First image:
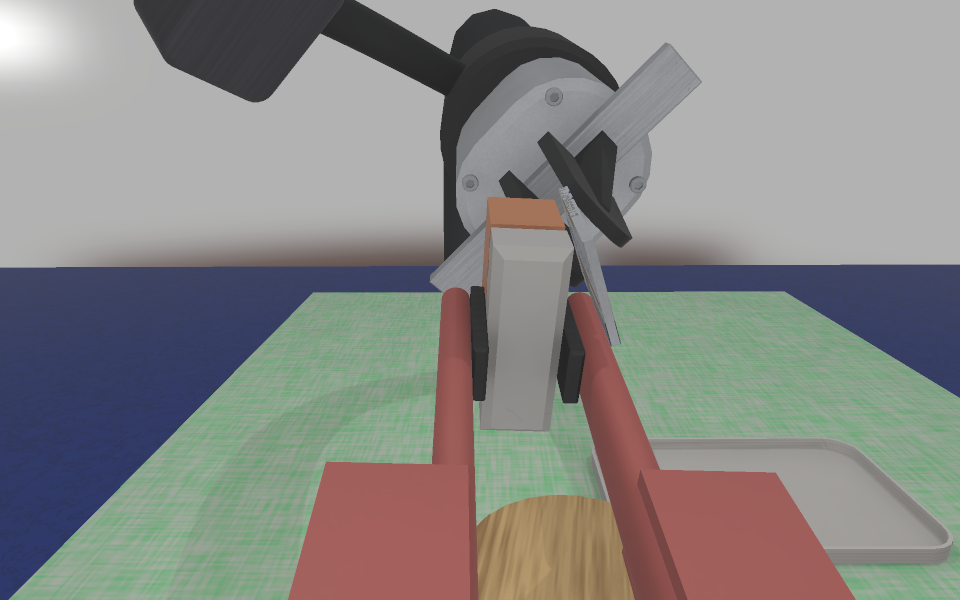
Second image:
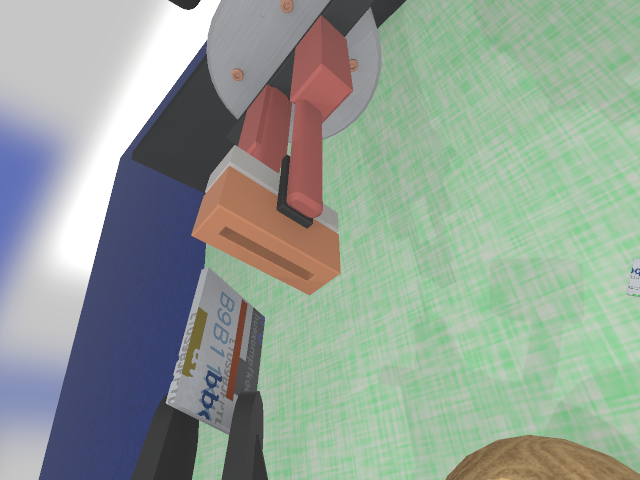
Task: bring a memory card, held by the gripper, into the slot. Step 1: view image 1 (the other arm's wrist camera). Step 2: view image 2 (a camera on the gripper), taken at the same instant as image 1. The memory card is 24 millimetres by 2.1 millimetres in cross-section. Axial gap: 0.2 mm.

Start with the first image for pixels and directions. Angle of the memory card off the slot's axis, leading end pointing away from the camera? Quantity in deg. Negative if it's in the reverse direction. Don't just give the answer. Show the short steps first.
Leading end at (602, 295)
30 mm back along its center line: (576, 236)
If it were straight, that would be at (576, 236)
The difference has a component of 0.0 px away from the camera
At about 3.93 px/mm, that's 0.0 / 3.93 = 0.0 mm
Its tail end leans asin(0.0 / 30) = 0° that way
So: 0
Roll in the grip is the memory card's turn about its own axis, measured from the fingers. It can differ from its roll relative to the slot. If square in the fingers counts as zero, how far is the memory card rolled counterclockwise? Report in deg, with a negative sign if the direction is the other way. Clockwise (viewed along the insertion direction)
28
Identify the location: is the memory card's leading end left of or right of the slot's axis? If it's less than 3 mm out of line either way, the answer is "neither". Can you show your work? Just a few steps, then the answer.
Leading end at (602, 295), slot at (513, 283)
Gap along the axis ≈ 0.2 mm
Pushed straight in, it lands at (602, 295)
Its miss has a component of 82.1 px right
Scale that way ≈ 5.31 px/mm
Offset = 82.1 / 5.31 = 15.5 mm
So: Right
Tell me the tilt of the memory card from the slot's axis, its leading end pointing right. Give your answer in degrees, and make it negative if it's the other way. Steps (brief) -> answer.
Leading end at (602, 295)
30 mm back along its center line: (576, 236)
If it were straight, that would be at (576, 236)
The difference has a component of 0.0 px left
At about 4.34 px/mm, that's 0.0 / 4.34 = 0.0 mm
Its tail end leans asin(0.0 / 30) = 0° that way
So: 0
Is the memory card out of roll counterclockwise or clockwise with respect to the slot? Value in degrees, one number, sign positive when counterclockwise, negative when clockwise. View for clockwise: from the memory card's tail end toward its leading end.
-22
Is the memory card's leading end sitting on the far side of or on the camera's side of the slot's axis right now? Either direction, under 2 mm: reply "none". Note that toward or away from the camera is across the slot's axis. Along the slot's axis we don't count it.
Far side
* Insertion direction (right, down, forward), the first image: [0.03, 0.46, -0.89]
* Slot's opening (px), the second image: (269, 256)
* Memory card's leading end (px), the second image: (235, 294)
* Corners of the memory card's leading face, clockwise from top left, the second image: (201, 269), (208, 266), (265, 316), (258, 318)
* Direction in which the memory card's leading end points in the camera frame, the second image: [0.00, -0.72, 0.69]
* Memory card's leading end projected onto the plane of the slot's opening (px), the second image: (235, 294)
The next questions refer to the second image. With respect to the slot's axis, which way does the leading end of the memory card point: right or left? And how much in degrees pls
0 degrees
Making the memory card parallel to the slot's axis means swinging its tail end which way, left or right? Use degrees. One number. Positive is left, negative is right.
0
